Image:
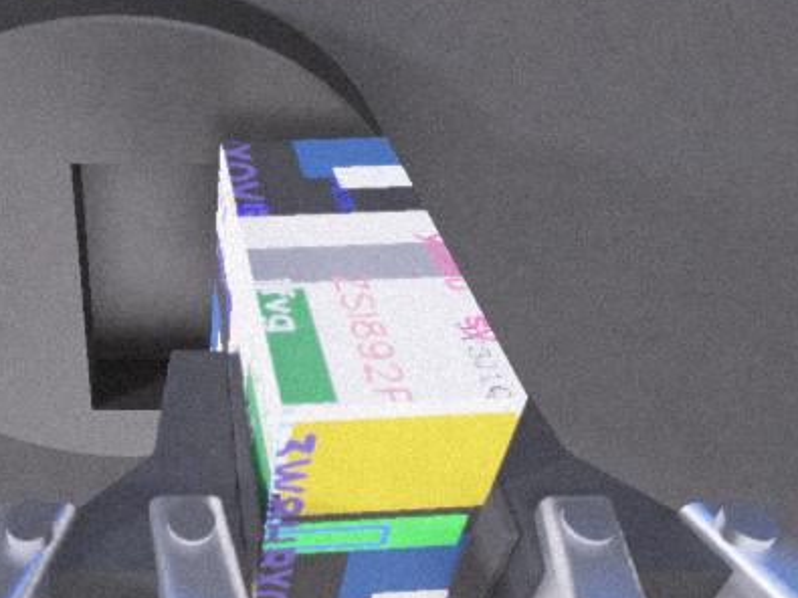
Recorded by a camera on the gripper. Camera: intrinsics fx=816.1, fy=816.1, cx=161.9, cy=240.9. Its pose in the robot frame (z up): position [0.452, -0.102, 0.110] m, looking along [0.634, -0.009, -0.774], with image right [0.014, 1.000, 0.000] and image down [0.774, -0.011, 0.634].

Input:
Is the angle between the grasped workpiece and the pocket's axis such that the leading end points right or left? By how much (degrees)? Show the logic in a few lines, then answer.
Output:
Leading end at (286, 285)
30 mm back along its center line: (330, 443)
If it were straight, that would be at (314, 447)
The difference has a component of 15.4 px right
At about 8.12 px/mm, that's 15.4 / 8.12 = 1.9 mm
Its rear end leans asin(1.9 / 30) = 4° that way, so its leading end points left
Answer: 4 degrees left
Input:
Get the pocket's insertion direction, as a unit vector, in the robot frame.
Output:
[0.00, 0.00, -1.00]
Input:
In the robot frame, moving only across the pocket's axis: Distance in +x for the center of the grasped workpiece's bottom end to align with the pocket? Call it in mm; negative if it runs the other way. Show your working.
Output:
Move right ≈ -20.1 mm, along [-0.09, 1.00, 0.00]
Move away from the camera ≈ 5.7 mm, along [1.00, 0.09, 0.00]
x: -20.1 × -0.09 + 5.7 × 1.0 = 7.5 mm
Answer: 7.5
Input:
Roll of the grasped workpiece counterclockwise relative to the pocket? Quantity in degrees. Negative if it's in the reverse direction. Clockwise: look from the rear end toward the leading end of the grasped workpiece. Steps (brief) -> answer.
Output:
Across its leading end, its midline runs from (213, 288) to (358, 282)
Matched to the pocket, that would run from (213, 288) to (358, 282)
So it's rolled about 0°
Answer: 0
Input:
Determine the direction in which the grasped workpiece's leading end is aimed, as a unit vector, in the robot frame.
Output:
[0.03, -0.06, -1.00]
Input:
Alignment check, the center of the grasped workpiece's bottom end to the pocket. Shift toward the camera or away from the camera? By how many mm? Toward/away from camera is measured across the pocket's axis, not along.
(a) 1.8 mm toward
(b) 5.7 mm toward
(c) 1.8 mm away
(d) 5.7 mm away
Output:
d
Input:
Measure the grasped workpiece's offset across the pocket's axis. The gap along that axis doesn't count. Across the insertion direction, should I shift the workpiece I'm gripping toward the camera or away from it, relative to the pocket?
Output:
I should shift it away from the camera.
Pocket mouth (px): (160, 302)
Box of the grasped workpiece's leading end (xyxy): [208, 137, 386, 401]
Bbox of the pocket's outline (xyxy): [70, 164, 248, 409]
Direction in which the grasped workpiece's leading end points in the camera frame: [-0.06, -0.61, 0.79]
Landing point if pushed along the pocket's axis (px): (283, 267)
